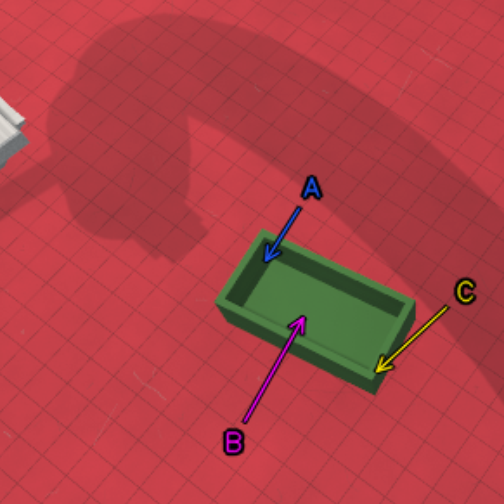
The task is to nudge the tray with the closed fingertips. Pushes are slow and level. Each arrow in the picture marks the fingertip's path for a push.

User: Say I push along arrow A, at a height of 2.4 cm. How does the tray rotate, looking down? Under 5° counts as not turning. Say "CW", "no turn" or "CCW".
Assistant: CCW
